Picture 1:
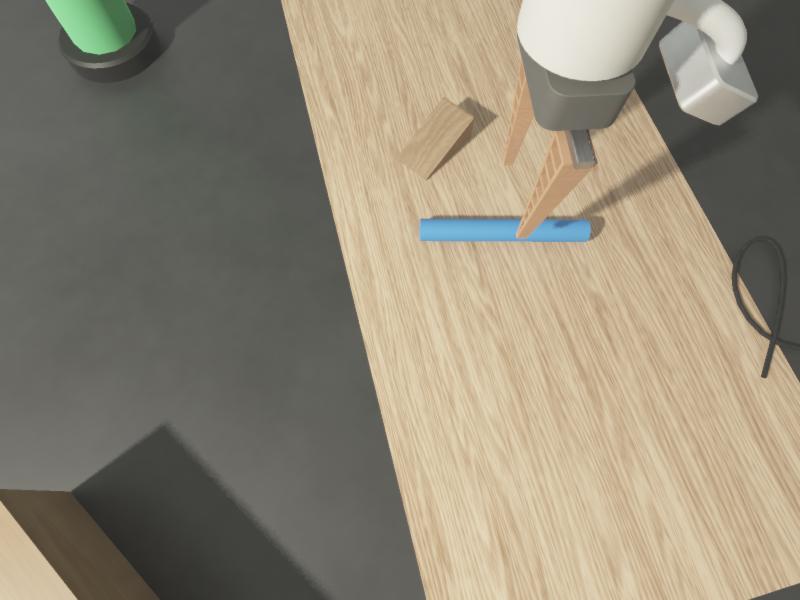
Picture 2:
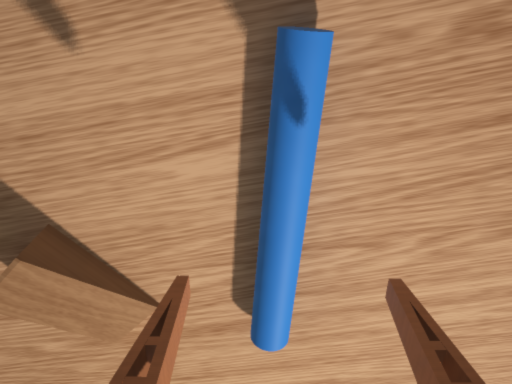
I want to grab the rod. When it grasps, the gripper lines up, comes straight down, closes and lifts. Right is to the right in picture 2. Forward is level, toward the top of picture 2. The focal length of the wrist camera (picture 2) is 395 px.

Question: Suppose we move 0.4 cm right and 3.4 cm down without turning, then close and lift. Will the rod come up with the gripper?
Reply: No.
